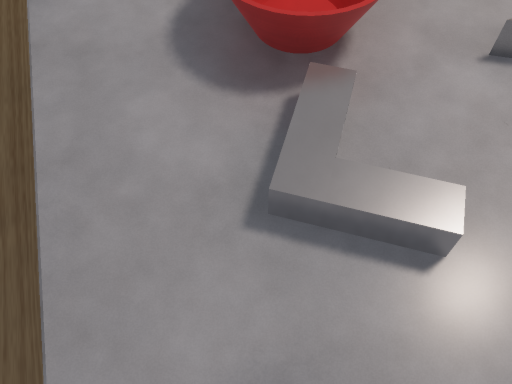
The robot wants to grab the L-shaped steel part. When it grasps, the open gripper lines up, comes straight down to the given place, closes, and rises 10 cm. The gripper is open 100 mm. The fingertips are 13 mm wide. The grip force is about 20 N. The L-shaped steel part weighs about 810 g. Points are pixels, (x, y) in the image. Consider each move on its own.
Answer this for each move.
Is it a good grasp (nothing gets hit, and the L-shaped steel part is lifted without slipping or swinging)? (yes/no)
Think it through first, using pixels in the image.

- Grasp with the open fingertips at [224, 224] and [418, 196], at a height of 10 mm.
Way in: a finger hits the L-shaped steel part at [424, 177].
Answer: no

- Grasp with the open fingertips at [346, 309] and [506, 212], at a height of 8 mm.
Way in: clear.
The fingers overlap it by 16 mm from their tips.
They meet a corner or a slope.
That's too steep for friction to hold.
Answer: no
